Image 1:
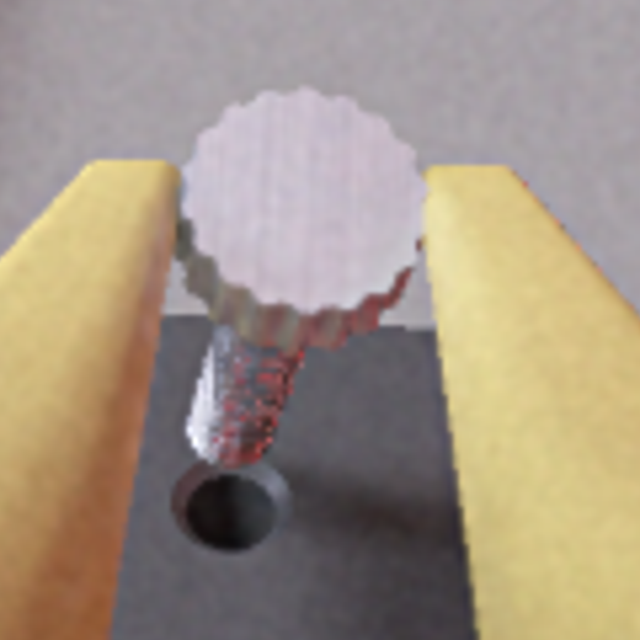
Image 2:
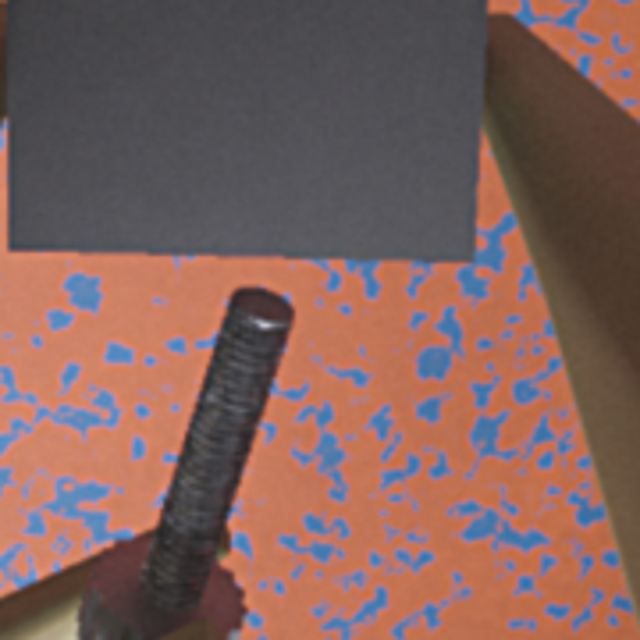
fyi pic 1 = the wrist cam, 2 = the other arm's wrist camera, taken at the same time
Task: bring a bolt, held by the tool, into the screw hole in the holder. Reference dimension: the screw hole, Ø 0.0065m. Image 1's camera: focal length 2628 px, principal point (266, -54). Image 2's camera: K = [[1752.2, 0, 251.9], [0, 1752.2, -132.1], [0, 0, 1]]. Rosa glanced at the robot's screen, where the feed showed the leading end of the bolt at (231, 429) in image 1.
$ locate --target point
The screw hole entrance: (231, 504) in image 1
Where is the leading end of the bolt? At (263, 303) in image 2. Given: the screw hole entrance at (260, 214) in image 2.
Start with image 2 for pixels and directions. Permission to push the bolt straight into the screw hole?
Not yet. Swing the bolt's tail end 15° to the right and 5° nearer to the camera, pivoting on its leading end. Shift the bolt 0.05 cm to the left. Then push it straight in.
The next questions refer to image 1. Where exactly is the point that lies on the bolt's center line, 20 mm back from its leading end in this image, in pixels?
(271, 307)
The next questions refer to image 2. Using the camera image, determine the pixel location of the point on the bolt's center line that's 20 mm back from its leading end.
(199, 500)
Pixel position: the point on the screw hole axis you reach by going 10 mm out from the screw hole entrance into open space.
(256, 325)
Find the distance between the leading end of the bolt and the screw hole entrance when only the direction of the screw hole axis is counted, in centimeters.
0.78
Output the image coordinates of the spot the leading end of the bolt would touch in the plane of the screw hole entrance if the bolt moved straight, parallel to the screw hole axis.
(266, 216)
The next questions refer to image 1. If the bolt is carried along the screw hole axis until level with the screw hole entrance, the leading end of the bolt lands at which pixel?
(225, 497)
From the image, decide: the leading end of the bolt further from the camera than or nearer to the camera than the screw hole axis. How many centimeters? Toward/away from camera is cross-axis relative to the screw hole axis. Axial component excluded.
0.05 cm further
